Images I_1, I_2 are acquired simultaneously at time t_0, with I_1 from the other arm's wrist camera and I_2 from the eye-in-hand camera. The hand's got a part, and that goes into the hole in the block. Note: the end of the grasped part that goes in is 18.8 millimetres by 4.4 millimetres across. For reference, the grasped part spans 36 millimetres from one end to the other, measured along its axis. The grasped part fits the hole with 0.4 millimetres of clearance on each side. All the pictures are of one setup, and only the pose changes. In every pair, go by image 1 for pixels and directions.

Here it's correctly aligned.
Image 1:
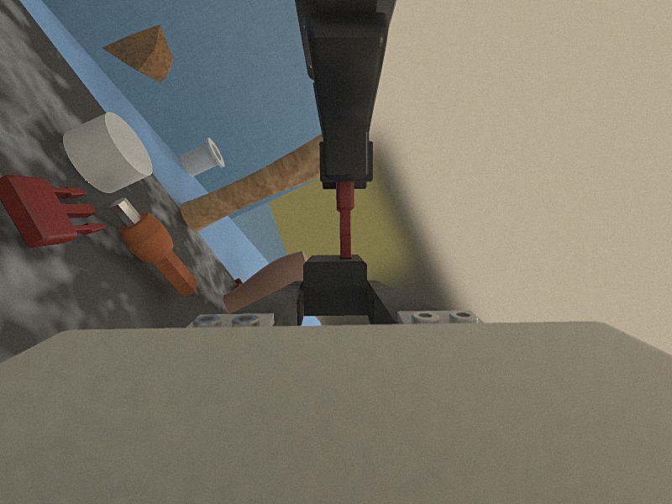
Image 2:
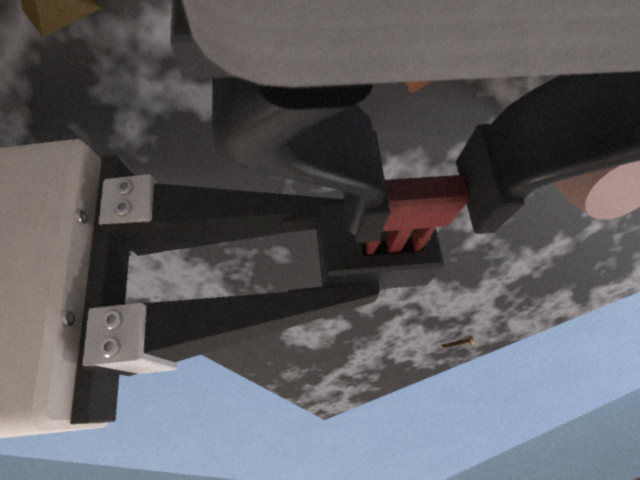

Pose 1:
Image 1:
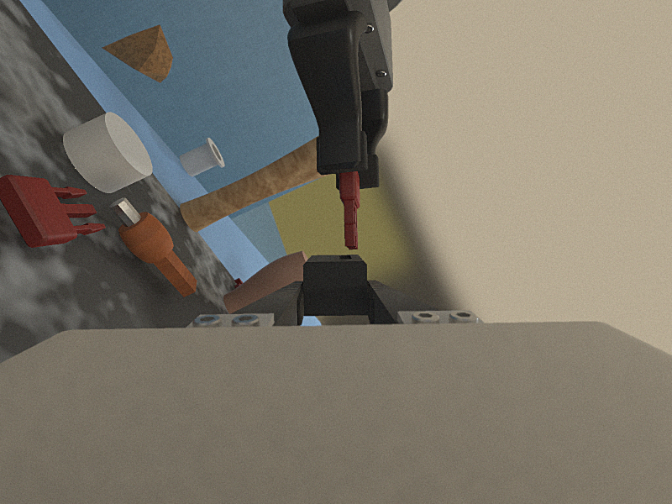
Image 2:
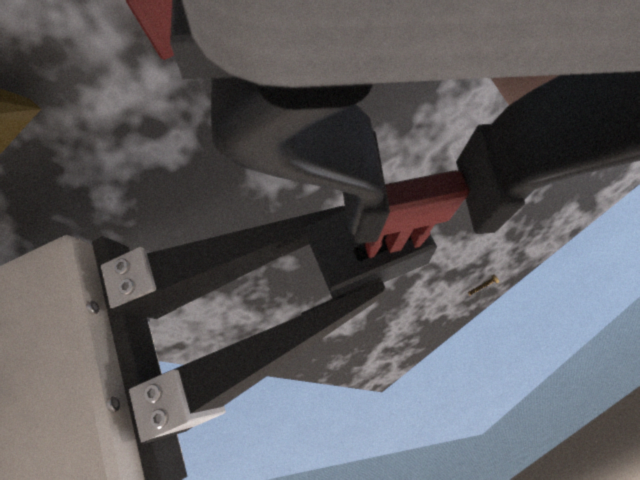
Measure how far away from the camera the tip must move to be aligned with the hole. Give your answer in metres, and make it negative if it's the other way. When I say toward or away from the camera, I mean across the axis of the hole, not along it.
-0.0019

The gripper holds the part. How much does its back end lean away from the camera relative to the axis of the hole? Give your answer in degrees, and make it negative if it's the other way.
9

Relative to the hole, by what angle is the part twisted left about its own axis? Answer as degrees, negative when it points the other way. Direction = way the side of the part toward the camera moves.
8
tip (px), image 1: (351, 247)
